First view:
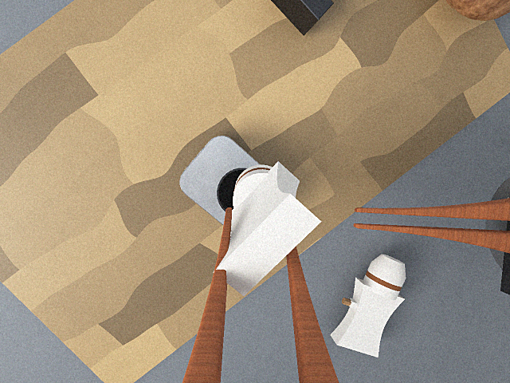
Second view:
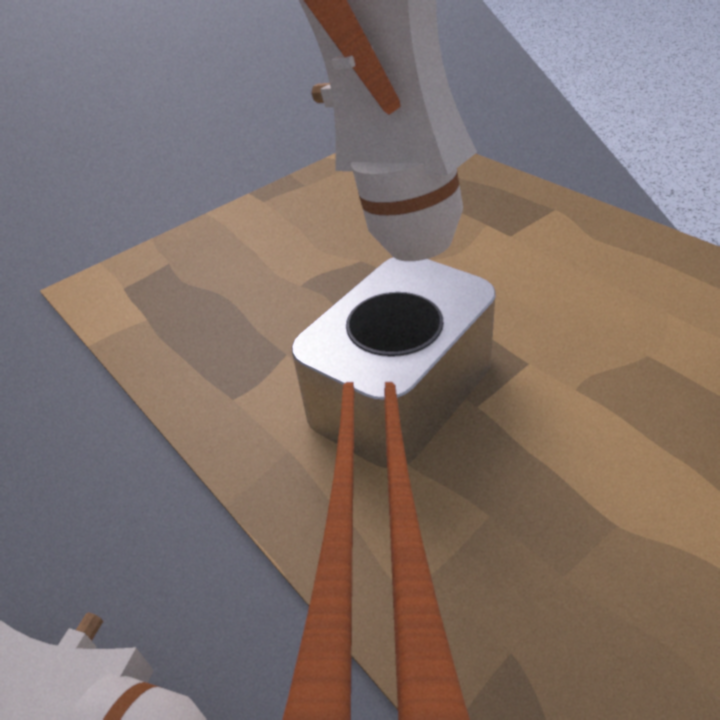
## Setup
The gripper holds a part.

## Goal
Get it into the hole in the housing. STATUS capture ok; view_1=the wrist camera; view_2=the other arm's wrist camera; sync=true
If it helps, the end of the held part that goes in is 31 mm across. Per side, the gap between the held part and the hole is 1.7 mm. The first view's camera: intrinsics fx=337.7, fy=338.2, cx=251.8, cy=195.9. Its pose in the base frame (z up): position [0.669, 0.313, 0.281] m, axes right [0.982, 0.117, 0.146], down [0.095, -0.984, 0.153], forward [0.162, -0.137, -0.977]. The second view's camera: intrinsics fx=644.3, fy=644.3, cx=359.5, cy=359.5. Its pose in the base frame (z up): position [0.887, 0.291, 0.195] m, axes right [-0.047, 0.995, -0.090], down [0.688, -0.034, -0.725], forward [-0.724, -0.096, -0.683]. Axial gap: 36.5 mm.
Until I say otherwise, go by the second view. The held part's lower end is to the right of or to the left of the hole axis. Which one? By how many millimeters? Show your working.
Leading end at (420, 246), hole at (394, 321)
Gap along the axis ≈ 36.5 mm
Pushed straight in, it lands at (423, 330)
Its miss has a component of 28.8 px to the right
Scale that way ≈ 2.7 px/mm
Offset = 28.8 / 2.7 = 10.7 mm
=> right, 10.7 mm
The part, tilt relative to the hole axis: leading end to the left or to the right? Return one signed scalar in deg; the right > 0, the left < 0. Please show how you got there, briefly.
Leading end at (420, 246)
50 mm back along its center line: (387, 89)
If it were straight, that would be at (416, 92)
The difference has a component of 28.4 px to the left
At about 3.59 px/mm, that's 28.4 / 3.59 = 7.9 mm
Its tail end leans asin(7.9 / 50) = 9° that way, so its leading end points to the right
=> +9
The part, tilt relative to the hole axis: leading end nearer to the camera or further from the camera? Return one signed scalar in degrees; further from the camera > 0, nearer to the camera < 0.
-8
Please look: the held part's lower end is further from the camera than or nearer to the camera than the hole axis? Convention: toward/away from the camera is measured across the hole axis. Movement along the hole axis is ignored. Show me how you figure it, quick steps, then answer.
Leading end at (420, 246), hole at (394, 321)
Gap along the axis ≈ 36.5 mm
Pushed straight in, it lands at (423, 330)
Its miss has a component of 10.9 px nearer to the camera
Scale that way ≈ 1.75 px/mm
Offset = 10.9 / 1.75 = 6.2 mm
=> nearer
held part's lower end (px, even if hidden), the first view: (260, 185)
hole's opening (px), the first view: (242, 193)
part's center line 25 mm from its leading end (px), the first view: (261, 197)
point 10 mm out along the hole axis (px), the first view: (243, 195)
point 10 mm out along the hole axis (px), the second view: (392, 300)
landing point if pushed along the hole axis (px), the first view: (251, 179)
